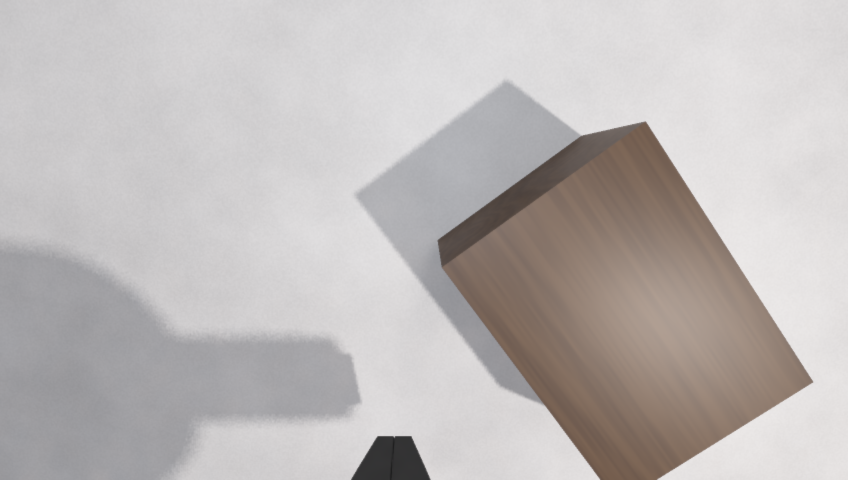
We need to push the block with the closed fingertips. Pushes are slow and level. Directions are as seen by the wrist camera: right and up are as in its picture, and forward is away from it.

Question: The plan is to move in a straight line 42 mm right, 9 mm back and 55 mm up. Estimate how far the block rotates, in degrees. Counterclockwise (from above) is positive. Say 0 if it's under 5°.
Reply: -31

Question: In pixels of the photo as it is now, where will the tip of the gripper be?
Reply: (545, 271)

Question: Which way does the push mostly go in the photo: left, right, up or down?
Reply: up

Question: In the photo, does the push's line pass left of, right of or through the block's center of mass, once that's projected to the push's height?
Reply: Left of it

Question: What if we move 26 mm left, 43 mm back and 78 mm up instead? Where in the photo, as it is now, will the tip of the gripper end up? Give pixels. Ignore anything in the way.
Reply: (250, 172)

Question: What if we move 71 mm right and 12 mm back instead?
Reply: (654, 475)
